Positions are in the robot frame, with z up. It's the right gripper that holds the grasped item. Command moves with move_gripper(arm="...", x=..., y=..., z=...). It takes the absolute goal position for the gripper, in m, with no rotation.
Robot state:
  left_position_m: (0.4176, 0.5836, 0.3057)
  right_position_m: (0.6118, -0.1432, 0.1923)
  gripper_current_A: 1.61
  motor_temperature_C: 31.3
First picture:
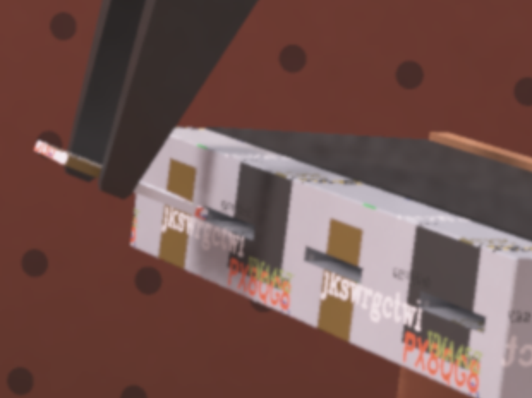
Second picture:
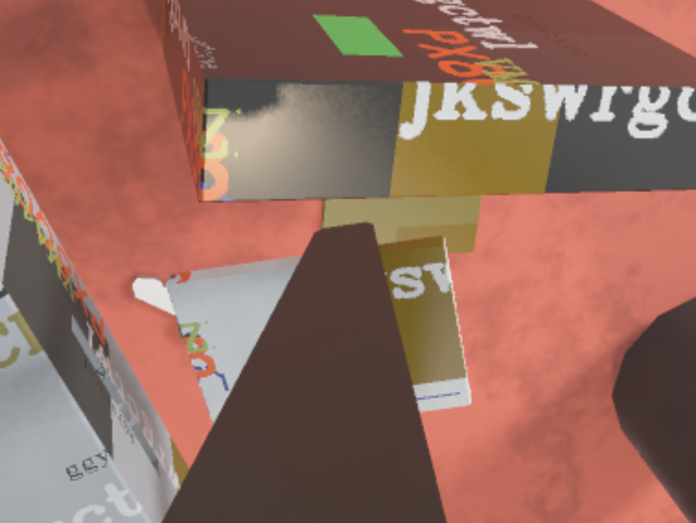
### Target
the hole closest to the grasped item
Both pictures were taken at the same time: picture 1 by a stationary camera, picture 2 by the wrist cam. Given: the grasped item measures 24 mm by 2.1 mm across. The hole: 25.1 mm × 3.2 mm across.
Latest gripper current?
1.61 A

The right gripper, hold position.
move_gripper(arm="right", x=0.6118, y=-0.1432, z=0.1923)
